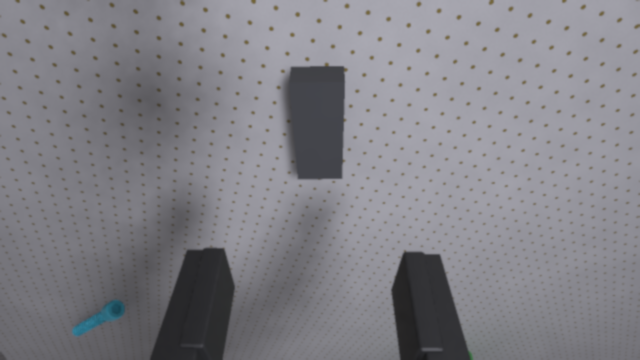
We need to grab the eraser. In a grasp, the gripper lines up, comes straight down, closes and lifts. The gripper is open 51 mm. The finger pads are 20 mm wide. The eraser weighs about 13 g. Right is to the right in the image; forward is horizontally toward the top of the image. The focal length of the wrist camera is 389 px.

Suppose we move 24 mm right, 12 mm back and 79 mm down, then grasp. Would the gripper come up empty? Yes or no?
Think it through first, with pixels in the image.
Open fingertips: (313, 133) and (421, 136)
Their height above the table: 7 mm
Way in: a finger hits the eraser at (300, 157).
Answer: Yes
